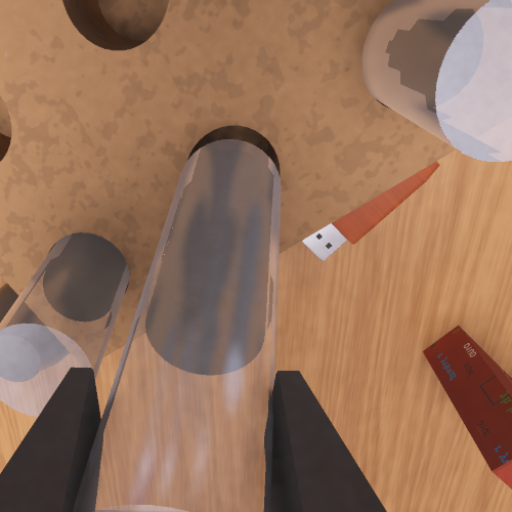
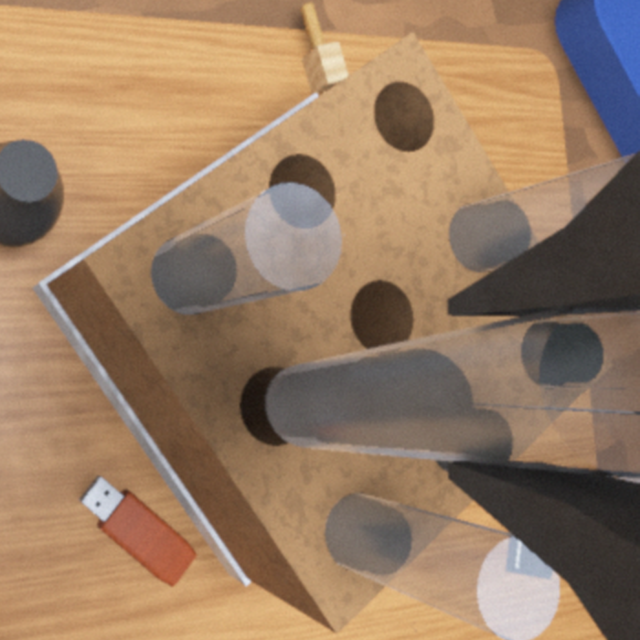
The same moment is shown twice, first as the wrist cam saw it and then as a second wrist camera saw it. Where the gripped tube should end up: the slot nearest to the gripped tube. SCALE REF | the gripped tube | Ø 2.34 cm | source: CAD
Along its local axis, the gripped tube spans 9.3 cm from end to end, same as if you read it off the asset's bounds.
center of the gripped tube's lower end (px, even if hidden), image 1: (229, 188)
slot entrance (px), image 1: (232, 176)
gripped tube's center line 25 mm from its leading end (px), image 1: (219, 245)
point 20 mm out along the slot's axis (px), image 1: (233, 199)
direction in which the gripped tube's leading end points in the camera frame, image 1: [0.15, -0.69, 0.71]
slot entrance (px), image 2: (275, 406)
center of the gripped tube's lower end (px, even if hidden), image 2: (305, 405)
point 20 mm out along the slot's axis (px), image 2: (318, 409)
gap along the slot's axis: 0.0134 m
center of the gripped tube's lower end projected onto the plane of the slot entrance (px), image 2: (277, 403)
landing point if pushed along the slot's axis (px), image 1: (229, 173)
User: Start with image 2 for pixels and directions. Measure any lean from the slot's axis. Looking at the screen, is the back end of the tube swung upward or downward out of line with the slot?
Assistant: upward
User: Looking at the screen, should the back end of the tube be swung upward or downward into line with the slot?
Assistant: downward
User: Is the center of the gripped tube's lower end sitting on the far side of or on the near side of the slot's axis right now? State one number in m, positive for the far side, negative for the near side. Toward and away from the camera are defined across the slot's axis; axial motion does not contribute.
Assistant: 0.0006
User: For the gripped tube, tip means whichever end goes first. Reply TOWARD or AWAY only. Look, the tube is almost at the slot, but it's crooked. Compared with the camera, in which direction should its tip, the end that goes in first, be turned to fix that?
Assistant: TOWARD
